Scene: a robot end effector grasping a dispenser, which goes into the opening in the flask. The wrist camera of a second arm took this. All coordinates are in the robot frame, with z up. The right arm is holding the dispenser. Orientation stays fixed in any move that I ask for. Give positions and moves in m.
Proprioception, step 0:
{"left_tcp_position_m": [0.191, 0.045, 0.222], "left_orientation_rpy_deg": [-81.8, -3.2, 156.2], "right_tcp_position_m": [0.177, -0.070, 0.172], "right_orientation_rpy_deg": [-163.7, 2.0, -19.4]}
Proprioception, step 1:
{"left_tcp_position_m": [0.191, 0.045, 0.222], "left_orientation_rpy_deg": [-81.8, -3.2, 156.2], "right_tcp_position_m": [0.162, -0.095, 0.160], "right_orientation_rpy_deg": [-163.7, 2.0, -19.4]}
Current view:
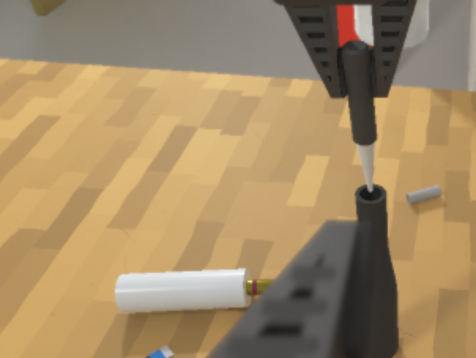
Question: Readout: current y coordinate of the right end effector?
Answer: -0.095

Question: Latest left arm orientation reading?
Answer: [-81.8, -3.2, 156.2]
